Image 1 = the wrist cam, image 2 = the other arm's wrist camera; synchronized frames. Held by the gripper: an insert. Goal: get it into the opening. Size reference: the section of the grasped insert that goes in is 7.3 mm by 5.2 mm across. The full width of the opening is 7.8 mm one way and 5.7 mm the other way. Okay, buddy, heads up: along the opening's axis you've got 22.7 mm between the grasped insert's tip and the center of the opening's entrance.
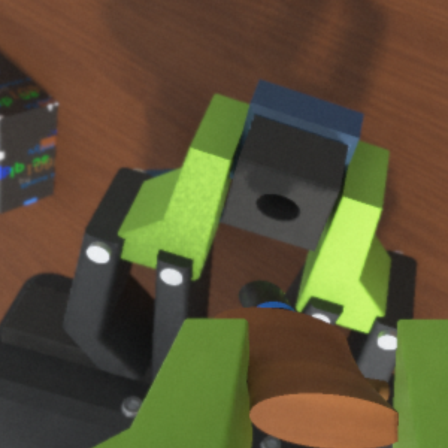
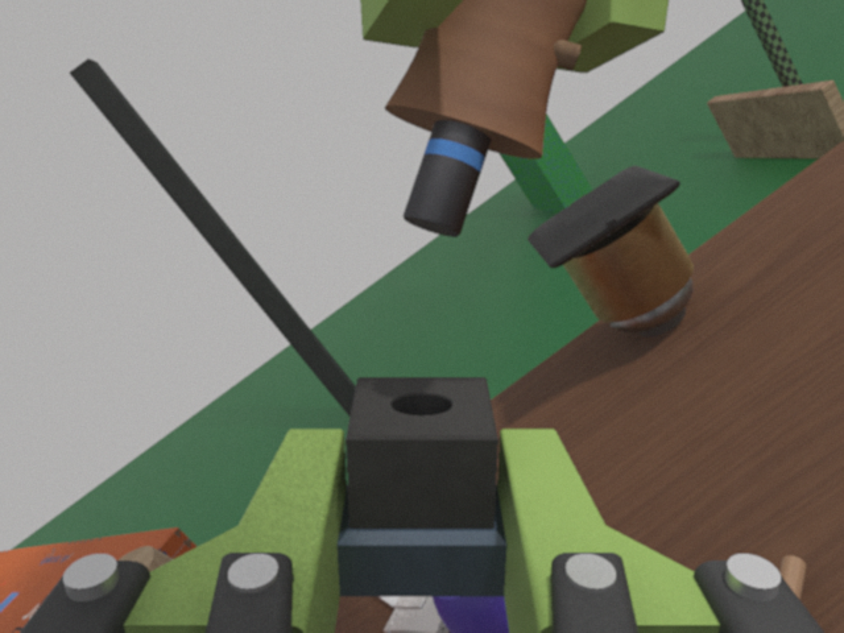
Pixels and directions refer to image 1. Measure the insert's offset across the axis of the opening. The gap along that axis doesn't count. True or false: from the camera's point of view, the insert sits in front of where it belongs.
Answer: True
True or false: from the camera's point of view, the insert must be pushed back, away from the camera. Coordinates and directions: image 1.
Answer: True
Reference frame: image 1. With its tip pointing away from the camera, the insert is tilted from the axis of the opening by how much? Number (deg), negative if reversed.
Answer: 28
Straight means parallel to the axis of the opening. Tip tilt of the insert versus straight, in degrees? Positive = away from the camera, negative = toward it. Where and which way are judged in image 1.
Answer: +28°
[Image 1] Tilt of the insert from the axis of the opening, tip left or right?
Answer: Left
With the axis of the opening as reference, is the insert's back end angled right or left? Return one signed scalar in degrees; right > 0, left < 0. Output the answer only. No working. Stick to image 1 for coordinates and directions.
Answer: 19
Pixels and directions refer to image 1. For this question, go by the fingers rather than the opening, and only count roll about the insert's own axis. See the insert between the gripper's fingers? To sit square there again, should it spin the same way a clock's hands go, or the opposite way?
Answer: It should spin the opposite way to a clock's hands, by 19°.
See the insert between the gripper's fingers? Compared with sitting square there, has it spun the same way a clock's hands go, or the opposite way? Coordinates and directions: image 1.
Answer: It has spun the same way as a clock's hands, by 19°.
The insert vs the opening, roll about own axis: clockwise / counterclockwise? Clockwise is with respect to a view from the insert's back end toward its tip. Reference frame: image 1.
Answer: Clockwise
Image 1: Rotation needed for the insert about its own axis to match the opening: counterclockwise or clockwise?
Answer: Counterclockwise
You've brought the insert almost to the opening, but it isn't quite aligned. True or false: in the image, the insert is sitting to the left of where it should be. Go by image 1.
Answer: False
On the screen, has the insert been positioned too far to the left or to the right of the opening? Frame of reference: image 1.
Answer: It has been positioned too far to the right.
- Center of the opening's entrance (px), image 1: (278, 208)
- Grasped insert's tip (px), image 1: (260, 295)
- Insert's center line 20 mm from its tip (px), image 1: (297, 358)
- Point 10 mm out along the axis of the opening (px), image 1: (267, 246)
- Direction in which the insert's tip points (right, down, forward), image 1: [-0.33, -0.30, 0.90]
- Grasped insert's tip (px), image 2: (430, 227)
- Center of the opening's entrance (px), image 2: (422, 403)
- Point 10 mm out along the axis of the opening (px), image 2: (422, 332)
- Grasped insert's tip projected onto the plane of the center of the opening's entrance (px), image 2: (430, 395)
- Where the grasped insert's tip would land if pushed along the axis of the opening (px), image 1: (287, 200)
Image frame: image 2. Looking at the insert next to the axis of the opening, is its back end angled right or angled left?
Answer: Right
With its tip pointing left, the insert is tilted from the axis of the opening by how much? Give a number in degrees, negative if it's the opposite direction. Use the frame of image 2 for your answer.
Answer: 18
